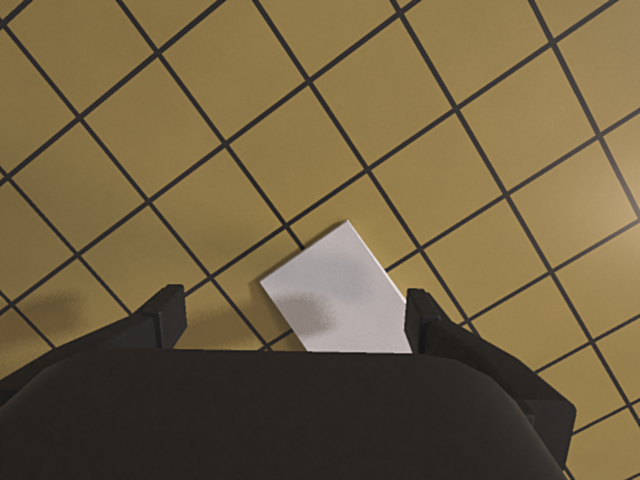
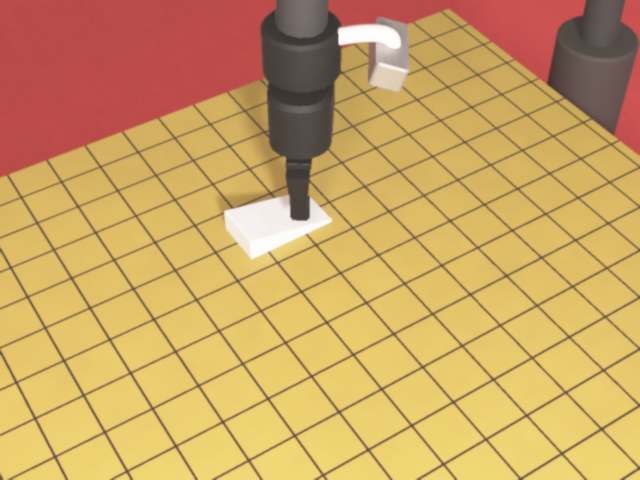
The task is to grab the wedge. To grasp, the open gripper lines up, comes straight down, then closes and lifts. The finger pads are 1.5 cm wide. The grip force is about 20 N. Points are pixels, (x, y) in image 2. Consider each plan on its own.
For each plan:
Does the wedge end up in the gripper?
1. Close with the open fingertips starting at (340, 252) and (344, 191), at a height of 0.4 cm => No
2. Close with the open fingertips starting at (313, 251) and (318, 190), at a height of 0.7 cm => No
